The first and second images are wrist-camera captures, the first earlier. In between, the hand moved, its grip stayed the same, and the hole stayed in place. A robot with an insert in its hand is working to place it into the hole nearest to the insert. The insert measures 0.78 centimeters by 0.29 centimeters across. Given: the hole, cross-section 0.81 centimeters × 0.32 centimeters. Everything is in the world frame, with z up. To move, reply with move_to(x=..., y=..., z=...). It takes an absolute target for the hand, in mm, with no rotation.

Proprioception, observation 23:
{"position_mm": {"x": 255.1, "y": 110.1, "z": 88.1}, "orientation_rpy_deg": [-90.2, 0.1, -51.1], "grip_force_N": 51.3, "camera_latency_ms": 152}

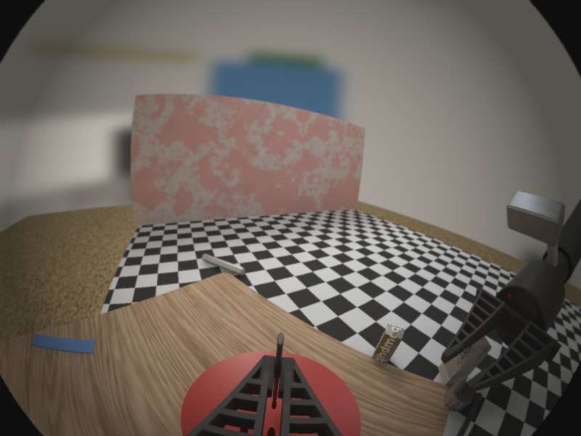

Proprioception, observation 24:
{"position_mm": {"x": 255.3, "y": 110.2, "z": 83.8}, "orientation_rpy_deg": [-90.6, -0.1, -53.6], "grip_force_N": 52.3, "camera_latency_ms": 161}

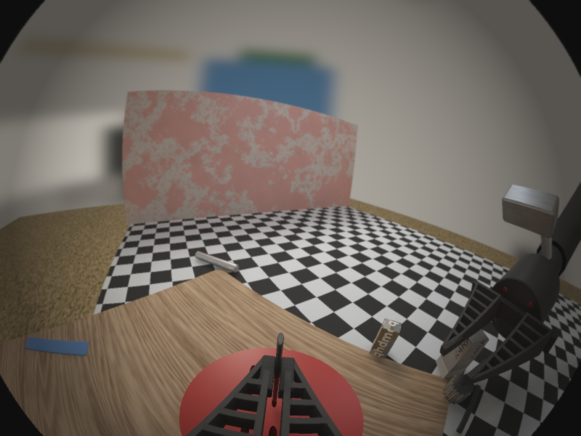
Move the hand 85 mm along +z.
move_to(x=255.3, y=110.2, z=168.8)
